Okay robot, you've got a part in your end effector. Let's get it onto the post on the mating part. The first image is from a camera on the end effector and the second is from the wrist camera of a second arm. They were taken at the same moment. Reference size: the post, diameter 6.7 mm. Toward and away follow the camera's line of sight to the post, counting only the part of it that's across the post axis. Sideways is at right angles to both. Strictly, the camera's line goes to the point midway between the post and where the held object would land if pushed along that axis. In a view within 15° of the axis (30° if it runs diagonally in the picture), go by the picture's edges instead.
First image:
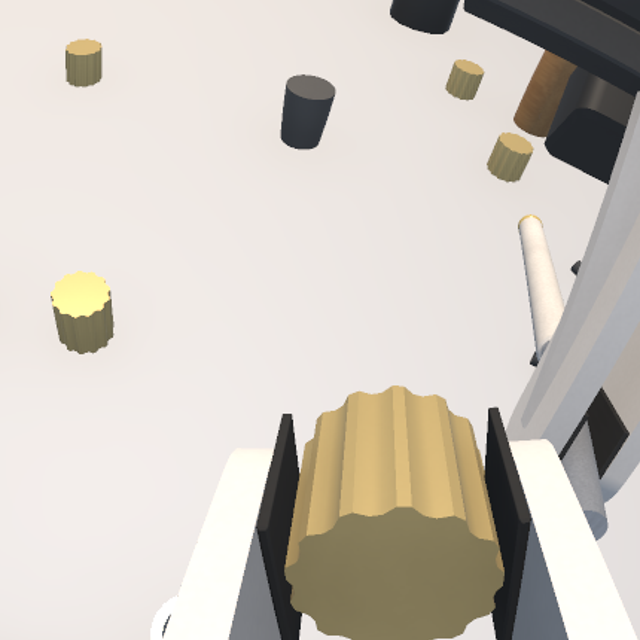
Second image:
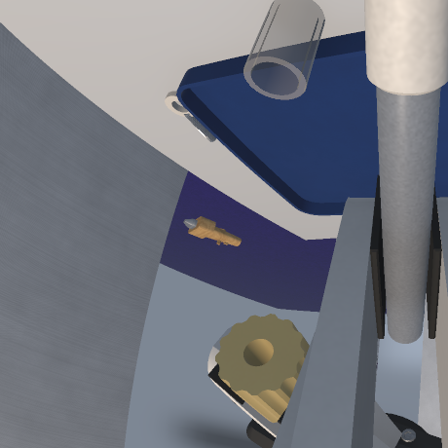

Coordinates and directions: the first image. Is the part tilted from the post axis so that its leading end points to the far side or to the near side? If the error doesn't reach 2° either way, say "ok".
ok
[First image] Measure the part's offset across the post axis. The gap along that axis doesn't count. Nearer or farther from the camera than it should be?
nearer
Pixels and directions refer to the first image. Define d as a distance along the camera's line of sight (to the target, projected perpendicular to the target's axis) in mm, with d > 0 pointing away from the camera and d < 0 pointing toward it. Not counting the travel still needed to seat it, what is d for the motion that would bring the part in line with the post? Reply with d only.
18.1
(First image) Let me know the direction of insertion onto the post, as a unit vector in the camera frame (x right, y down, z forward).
[0.16, -0.36, 0.92]
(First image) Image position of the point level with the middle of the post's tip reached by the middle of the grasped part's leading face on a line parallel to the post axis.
(401, 423)
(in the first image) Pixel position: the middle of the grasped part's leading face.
(392, 460)
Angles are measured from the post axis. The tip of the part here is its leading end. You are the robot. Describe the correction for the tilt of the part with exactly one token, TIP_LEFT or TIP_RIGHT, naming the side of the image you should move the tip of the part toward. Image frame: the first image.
TIP_RIGHT
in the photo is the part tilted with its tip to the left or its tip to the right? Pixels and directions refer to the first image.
left
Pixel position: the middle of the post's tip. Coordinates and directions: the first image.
(584, 528)
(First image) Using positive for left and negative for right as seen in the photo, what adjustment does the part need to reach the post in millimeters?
-24.8 mm
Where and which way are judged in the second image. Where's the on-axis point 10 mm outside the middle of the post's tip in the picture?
(404, 348)
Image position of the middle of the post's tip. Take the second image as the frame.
(405, 328)
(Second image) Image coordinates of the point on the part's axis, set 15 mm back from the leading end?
(284, 381)
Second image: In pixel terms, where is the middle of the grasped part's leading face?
(258, 352)
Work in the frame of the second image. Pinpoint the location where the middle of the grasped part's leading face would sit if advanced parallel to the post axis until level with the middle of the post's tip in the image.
(247, 336)
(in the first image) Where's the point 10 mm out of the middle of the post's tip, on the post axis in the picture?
(591, 579)
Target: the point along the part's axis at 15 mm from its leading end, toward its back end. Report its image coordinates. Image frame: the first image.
(394, 552)
